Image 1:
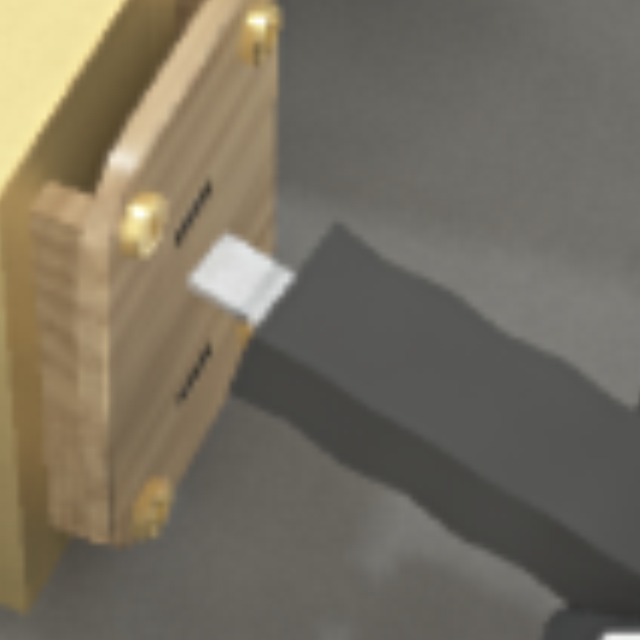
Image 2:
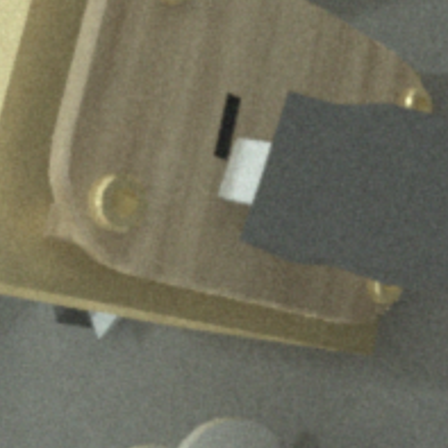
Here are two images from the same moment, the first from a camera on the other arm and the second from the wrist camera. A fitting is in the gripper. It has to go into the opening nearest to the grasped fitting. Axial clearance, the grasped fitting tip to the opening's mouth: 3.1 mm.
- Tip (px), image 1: [205, 259]
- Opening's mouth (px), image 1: [193, 213]
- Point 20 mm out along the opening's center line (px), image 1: [436, 296]
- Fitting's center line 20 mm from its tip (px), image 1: [432, 399]
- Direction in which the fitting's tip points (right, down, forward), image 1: [-0.84, -0.51, 0.19]
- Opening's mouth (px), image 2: [227, 126]
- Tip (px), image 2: [230, 168]
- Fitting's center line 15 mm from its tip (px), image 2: [370, 193]
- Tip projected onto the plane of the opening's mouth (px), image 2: [209, 169]
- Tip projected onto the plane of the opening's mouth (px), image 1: [168, 246]
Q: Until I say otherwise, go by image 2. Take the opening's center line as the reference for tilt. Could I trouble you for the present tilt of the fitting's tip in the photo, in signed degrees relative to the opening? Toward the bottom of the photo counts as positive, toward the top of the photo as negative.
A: -10°
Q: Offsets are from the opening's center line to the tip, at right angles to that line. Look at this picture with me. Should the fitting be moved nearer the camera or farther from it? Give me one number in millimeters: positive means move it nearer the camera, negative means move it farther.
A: -2.5 mm
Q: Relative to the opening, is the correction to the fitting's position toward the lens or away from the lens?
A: Away from the lens
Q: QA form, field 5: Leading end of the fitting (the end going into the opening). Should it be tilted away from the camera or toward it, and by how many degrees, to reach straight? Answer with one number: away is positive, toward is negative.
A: 10°
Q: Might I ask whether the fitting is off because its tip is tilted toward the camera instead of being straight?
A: Yes
